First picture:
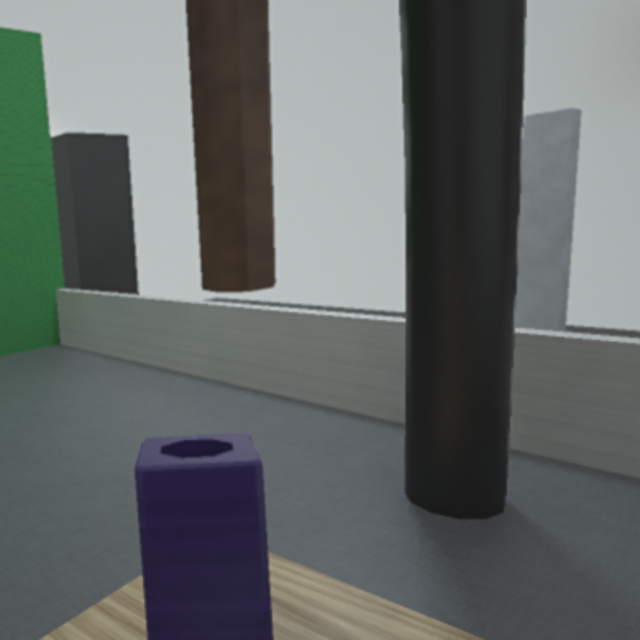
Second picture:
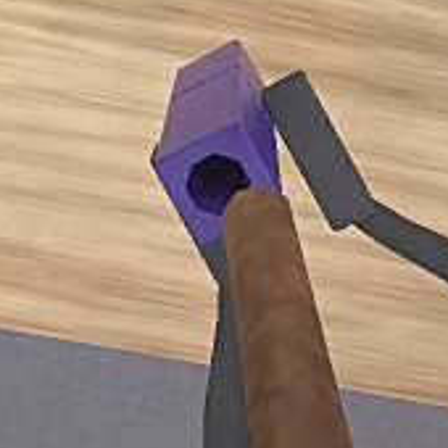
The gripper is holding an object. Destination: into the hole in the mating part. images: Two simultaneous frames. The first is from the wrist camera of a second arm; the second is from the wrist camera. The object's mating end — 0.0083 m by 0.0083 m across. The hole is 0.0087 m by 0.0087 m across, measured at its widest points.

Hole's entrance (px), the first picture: (196, 448)
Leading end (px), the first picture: (239, 286)
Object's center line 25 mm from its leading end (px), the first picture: (229, 57)
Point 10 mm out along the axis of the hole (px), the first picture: (190, 365)
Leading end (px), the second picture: (257, 217)
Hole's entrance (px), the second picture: (218, 185)
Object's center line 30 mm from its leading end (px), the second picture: (294, 403)
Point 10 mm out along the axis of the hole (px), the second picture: (216, 214)
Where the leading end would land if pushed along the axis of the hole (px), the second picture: (255, 161)
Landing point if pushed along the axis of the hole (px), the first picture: (249, 444)

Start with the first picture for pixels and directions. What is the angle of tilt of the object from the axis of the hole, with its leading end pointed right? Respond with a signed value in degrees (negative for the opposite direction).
-0.8

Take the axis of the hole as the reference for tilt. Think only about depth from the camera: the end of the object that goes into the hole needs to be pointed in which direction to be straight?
Toward the camera
